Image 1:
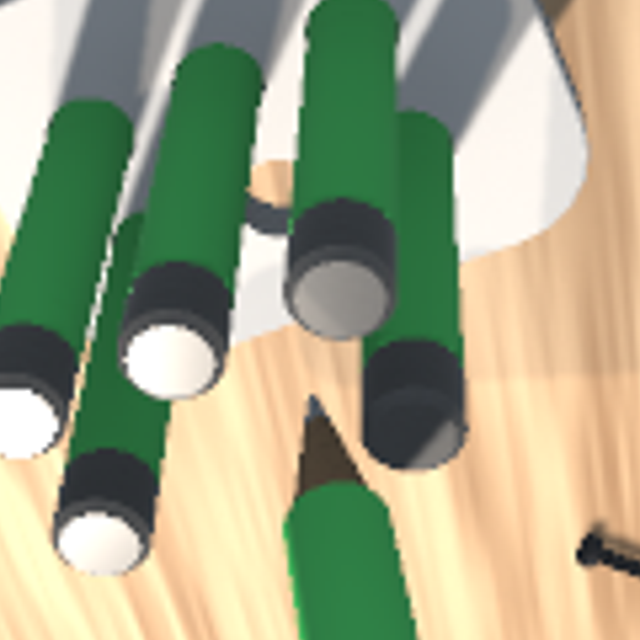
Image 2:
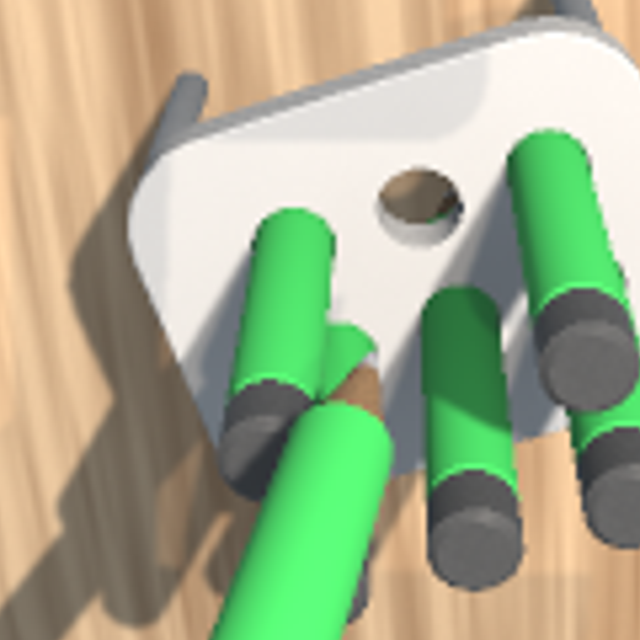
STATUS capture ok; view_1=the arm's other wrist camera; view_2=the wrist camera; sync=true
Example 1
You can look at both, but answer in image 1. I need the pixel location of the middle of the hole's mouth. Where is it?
(279, 198)
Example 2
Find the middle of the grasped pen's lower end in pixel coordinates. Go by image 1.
(313, 399)
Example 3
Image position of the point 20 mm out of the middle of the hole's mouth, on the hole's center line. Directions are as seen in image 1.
(269, 296)
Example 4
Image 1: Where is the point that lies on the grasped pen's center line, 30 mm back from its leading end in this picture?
(353, 609)
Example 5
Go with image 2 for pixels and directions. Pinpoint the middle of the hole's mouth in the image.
(419, 208)
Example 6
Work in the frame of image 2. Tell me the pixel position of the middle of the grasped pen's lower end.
(372, 355)
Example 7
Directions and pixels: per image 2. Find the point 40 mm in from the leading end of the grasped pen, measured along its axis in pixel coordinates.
(296, 578)
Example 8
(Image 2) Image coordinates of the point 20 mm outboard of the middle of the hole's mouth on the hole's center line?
(422, 277)
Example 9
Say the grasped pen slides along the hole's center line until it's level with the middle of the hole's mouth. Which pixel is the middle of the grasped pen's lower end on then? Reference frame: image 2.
(376, 208)
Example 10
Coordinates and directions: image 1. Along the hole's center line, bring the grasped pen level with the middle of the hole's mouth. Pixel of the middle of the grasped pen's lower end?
(324, 195)
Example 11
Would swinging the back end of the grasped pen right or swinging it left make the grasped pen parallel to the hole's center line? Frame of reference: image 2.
right
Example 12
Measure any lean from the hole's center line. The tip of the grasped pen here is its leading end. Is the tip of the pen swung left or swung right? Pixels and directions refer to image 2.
It's swung right.
